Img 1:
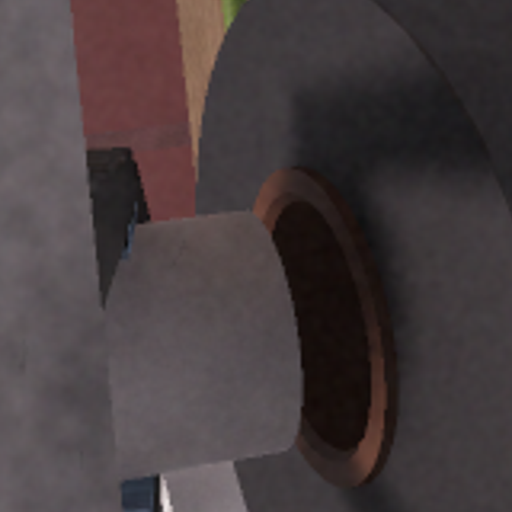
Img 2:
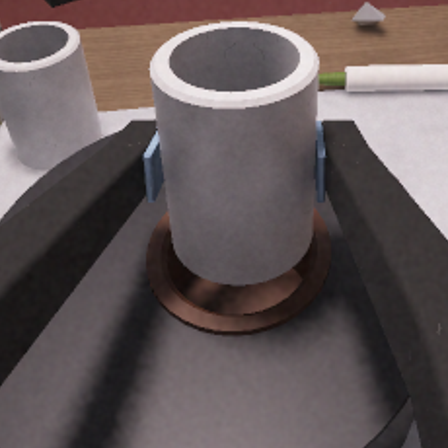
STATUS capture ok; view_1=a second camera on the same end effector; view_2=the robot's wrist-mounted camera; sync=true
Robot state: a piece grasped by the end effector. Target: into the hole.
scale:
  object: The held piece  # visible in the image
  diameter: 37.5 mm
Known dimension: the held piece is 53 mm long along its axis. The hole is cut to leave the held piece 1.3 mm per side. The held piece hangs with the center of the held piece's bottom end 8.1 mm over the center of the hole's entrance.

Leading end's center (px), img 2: [242, 228]
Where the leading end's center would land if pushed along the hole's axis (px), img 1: [307, 320]
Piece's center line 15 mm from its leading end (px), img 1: [166, 344]
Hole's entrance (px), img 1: [306, 326]
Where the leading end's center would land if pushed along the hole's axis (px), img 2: [244, 247]
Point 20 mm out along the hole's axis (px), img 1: [187, 350]

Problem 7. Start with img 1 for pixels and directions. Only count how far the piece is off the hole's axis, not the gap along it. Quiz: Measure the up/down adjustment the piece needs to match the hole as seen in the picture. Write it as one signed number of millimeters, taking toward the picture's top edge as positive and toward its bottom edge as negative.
-1.0 mm

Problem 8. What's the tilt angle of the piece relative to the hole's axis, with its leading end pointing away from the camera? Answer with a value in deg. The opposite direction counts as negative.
-3

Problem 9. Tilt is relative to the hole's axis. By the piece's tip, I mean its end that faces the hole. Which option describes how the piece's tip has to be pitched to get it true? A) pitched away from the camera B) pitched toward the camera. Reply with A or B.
A

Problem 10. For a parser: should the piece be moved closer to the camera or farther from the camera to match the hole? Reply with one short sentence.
It should be moved farther from the camera.

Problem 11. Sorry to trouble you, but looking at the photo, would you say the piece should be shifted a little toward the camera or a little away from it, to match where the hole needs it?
away
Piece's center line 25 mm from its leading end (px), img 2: [239, 154]
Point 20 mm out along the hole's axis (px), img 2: [235, 195]
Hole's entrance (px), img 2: [239, 246]

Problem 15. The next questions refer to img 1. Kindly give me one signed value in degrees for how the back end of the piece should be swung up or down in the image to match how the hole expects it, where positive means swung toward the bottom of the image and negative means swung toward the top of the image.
+2°

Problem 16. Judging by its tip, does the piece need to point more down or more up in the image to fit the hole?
up
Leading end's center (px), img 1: [260, 329]

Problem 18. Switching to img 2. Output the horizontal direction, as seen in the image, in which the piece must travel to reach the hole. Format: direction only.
left

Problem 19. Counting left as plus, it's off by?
-1.2 mm
